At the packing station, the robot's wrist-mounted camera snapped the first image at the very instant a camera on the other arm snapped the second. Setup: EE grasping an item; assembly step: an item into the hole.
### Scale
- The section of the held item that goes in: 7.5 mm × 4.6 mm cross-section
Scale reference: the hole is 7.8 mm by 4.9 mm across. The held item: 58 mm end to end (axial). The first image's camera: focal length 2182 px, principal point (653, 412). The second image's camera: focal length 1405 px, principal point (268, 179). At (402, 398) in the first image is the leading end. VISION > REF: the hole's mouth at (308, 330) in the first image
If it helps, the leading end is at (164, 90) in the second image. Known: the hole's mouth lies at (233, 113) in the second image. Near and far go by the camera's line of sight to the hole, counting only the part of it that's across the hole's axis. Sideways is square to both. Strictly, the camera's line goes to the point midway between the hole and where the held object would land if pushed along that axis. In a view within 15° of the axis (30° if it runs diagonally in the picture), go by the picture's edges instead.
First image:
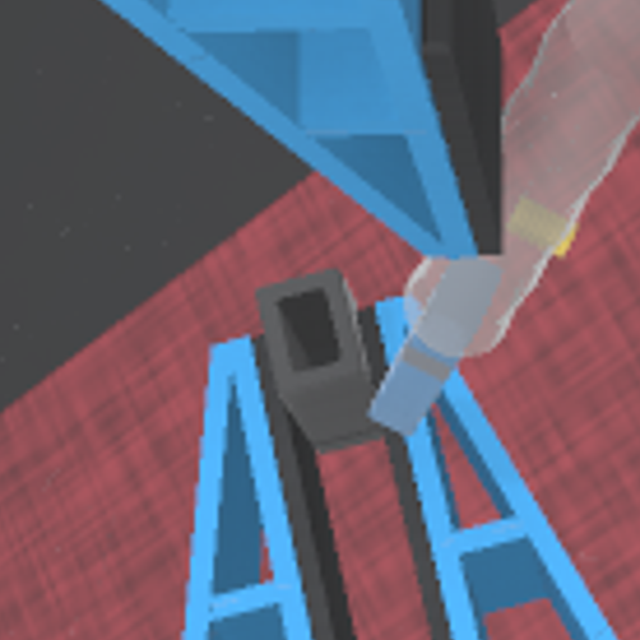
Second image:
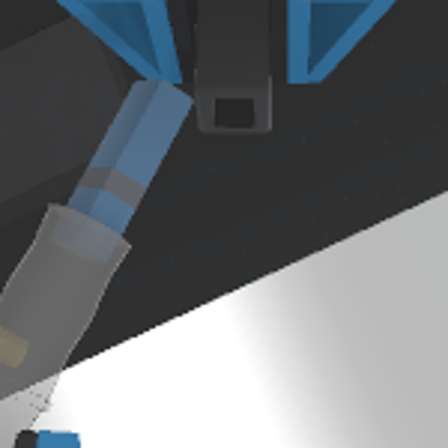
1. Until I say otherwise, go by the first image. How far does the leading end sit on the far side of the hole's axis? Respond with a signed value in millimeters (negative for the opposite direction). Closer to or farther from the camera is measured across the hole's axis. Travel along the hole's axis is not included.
-11.1

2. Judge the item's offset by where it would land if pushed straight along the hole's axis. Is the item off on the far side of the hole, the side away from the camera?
No
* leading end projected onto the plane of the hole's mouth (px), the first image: (404, 404)
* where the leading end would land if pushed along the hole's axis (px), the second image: (165, 74)

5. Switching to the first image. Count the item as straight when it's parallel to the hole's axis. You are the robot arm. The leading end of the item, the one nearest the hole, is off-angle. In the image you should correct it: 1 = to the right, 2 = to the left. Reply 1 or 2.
1

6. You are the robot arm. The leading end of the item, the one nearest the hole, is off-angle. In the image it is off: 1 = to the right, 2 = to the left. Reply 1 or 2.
2

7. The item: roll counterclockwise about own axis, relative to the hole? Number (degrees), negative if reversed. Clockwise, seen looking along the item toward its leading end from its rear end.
-35.8

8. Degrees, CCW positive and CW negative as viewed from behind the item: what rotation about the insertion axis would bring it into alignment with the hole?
35.8°
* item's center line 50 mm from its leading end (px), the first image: (587, 88)

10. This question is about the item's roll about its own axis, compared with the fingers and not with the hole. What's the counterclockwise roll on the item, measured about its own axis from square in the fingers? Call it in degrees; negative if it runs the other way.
-19.1
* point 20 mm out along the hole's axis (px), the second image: (230, 274)
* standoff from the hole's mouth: 2.0 mm
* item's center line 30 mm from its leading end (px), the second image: (32, 332)
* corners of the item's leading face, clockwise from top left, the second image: (134, 80), (162, 77), (195, 100), (166, 102)
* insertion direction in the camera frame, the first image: [0.02, 0.27, 0.96]
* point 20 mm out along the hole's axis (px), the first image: (269, 260)
